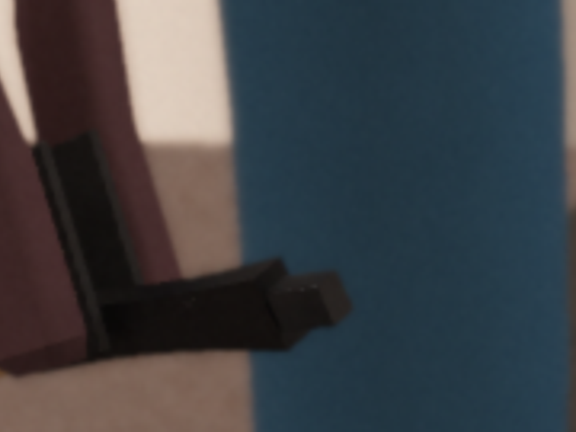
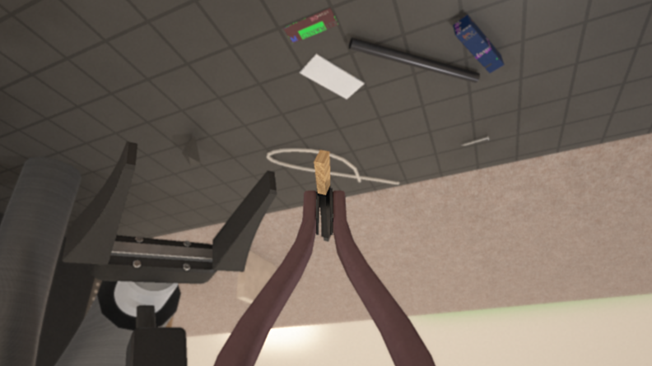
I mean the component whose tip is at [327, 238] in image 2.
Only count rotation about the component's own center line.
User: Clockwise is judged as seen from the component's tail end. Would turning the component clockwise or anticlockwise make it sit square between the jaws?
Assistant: Anticlockwise
